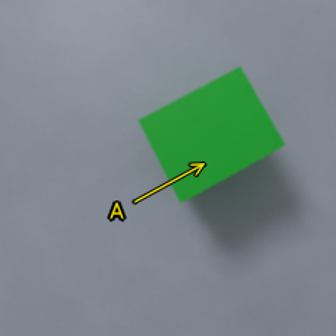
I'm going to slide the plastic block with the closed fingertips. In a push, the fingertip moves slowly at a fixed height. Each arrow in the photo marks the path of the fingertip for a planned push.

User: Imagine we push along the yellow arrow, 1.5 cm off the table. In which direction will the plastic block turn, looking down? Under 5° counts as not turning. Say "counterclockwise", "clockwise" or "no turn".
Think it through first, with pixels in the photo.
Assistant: The push goes from [134, 201] to [203, 164].
In the photo, it goes mostly right.
The center of mass is at [211, 139].
The push's line passes below the center of mass.
Pushing right, below the center of mass, turns it counterclockwise.
Answer: counterclockwise
